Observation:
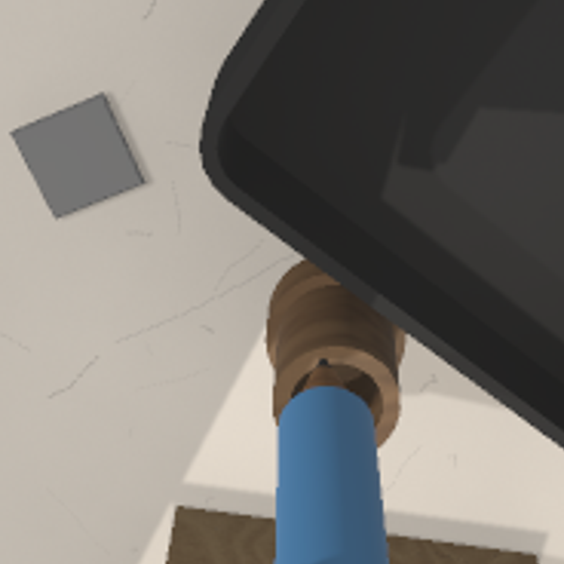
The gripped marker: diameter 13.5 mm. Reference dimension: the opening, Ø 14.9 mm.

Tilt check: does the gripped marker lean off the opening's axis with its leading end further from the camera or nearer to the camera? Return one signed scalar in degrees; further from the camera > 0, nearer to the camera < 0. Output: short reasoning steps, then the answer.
If it were straight, the gripped marker would be seen about 26° from end-on
It's seen about 26° from end-on
Its tail end leans 26 - 26 = 0°
So: 0
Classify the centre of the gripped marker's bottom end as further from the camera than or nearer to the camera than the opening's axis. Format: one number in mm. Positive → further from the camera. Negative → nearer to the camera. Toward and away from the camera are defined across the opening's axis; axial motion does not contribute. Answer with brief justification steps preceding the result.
Leading end at (323, 362), opening at (336, 406)
Gap along the axis ≈ 1.9 mm
Pushed straight in, it lands at (323, 357)
Its miss has a component of 49.3 px nearer to the camera
Scale that way ≈ 5.84 px/mm
Offset = 49.3 / 5.84 = 8.4 mm
So: -8.4
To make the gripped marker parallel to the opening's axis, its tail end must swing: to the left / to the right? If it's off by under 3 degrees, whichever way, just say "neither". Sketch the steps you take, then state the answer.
Leading end at (323, 362)
50 mm back along its center line: (331, 549)
If it were straight, that would be at (322, 547)
The difference has a component of 9.1 px to the right
At about 8.29 px/mm, that's 9.1 / 8.29 = 1.1 mm
Its tail end leans asin(1.1 / 50) = 1° that way, so its leading end points to the left
So: neither
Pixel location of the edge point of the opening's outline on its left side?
(289, 406)
